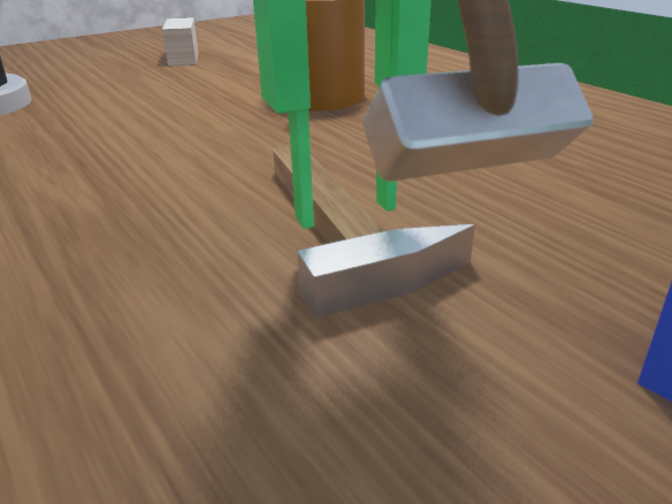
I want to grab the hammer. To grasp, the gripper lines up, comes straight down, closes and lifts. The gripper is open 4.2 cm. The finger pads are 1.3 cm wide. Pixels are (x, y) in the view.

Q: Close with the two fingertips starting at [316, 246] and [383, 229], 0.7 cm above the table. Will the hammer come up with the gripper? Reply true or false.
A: true
